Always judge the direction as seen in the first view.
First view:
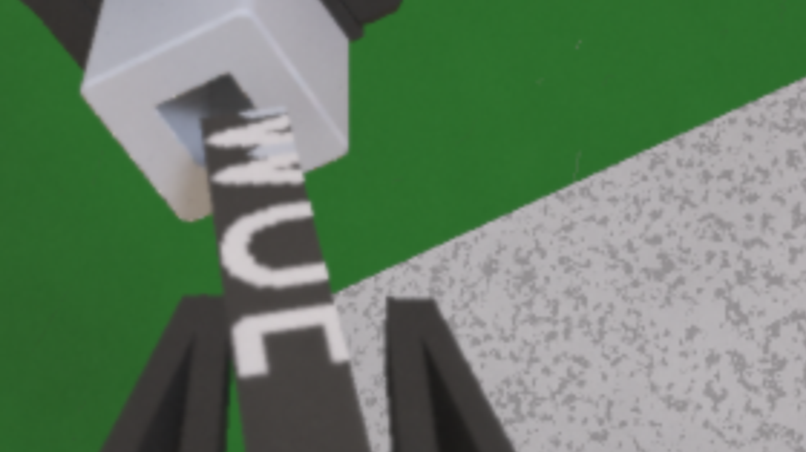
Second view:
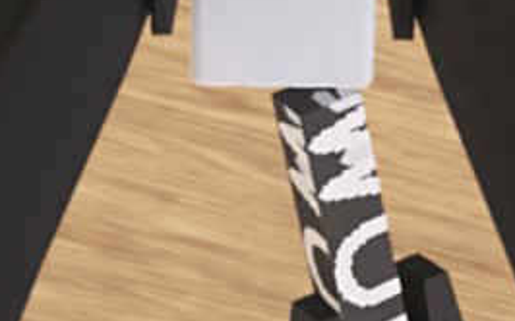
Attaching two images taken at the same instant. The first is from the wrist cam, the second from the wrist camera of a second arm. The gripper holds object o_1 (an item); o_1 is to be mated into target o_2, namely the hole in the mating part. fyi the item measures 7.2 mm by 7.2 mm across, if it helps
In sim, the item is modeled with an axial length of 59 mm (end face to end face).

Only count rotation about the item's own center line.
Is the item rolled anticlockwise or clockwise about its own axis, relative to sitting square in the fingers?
anticlockwise
